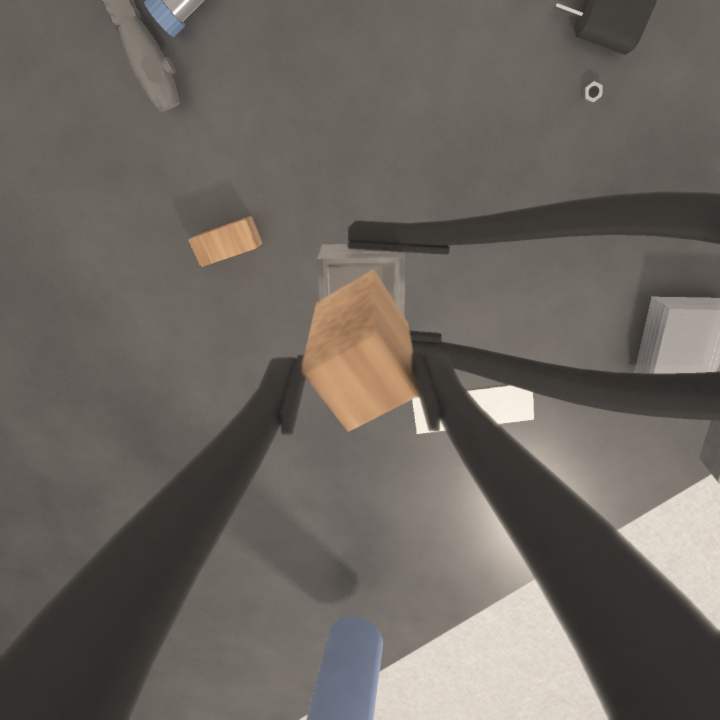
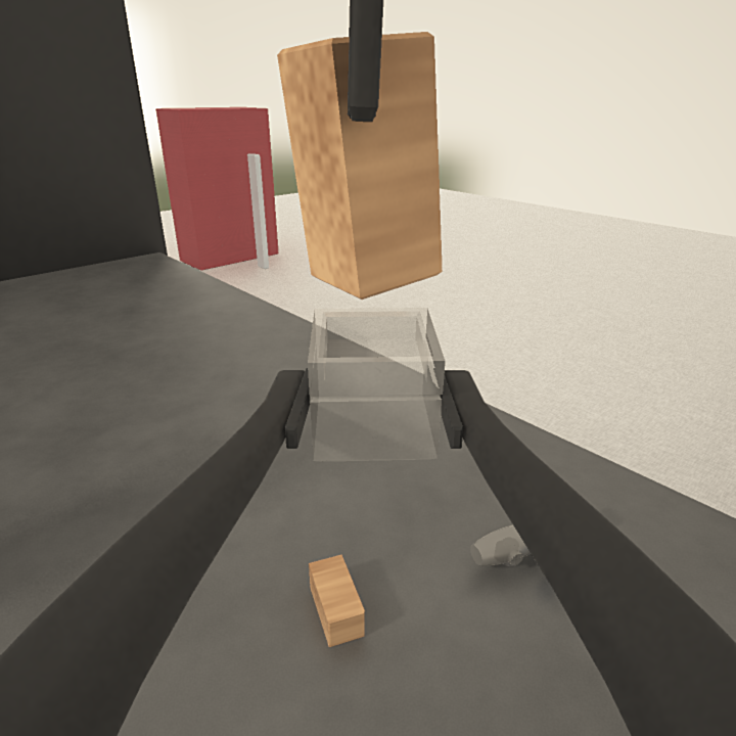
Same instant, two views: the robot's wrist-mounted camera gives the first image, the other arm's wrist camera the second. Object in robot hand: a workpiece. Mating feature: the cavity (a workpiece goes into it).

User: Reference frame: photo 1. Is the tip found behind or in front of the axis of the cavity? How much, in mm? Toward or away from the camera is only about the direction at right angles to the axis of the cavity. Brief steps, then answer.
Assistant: Photo 1: tip at [362, 312], cavity at [362, 300]
Photo 2: tip at [375, 276], cavity at [373, 332]
Let g be the gap along the axis, d the offset away from photo 1's camera, and s the offset to the right in photo 1
s ≈ 0.1 mm
In photo 1 it looks 3.1 mm out along the axis: 0.28 g + 0.96 d = 3.1
In photo 2 it looks 10.7 mm out along the axis: 0.9 g - 0.02 d - 0.43 s = 10.7
Solving: g = 11.9 mm, d = -0.3 mm
So: 0.3 mm in front

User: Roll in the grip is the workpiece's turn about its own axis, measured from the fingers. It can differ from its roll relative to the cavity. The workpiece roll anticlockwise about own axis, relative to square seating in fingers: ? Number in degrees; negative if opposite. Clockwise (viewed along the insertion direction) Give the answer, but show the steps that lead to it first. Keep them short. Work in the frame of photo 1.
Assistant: Across its tip, its midline runs from [337, 326] to [388, 296]
Square in the fingers, that would run from [332, 312] to [393, 311]
So it's rolled about 31° anticlockwise
So: 31

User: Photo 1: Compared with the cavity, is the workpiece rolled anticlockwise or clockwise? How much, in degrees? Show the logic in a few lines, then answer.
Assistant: Across its tip, its midline runs from [337, 326] to [388, 296]
Matched to the cavity, that would run from [332, 312] to [393, 311]
So it's rolled about 31° anticlockwise
So: 31° anticlockwise

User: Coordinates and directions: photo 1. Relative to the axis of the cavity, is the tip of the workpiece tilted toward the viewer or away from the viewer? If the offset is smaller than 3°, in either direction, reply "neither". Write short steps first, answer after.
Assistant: If it were straight, the workpiece would be seen about 17° from end-on
It's seen about 23° from end-on
Its tail end leans 23 - 17 = 6° away from the viewer, so its tip points toward the viewer
So: toward
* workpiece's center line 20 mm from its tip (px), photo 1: [361, 344]
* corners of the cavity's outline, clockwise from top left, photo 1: [327, 268], [395, 266], [395, 331], [329, 332]
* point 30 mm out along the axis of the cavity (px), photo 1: [362, 334]
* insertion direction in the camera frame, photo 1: [-0.01, -0.39, 0.92]
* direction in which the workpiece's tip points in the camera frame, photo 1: [0.00, -0.48, 0.88]
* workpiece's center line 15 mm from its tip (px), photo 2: [367, 197]
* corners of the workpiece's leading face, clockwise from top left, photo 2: [316, 278], [386, 257], [437, 275], [361, 299]
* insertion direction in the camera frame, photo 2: [-0.01, 0.87, 0.49]
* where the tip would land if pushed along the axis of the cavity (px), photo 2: [374, 332]
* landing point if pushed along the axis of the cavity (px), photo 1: [362, 300]
